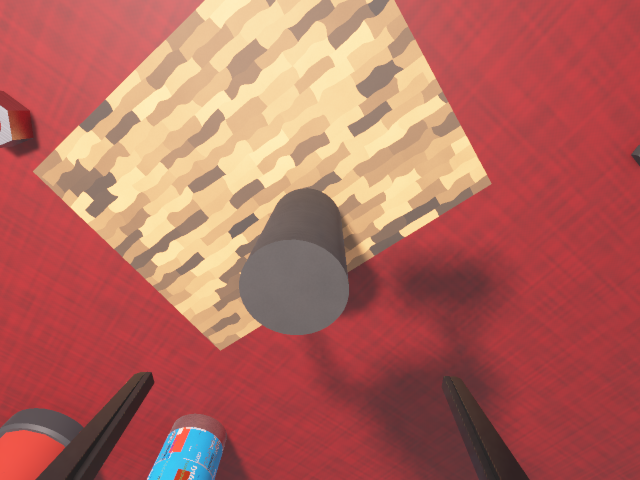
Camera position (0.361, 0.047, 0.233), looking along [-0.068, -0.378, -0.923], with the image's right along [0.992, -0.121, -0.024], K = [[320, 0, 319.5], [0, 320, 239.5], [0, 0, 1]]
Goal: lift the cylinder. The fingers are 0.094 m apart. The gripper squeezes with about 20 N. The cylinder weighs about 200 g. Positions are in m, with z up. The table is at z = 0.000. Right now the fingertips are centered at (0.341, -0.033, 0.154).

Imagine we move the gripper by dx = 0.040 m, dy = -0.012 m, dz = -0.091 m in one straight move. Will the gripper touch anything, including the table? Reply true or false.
true

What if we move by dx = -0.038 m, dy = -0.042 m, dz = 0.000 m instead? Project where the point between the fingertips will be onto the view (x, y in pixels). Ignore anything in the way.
(216, 468)

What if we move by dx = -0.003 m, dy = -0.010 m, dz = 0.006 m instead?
(290, 416)
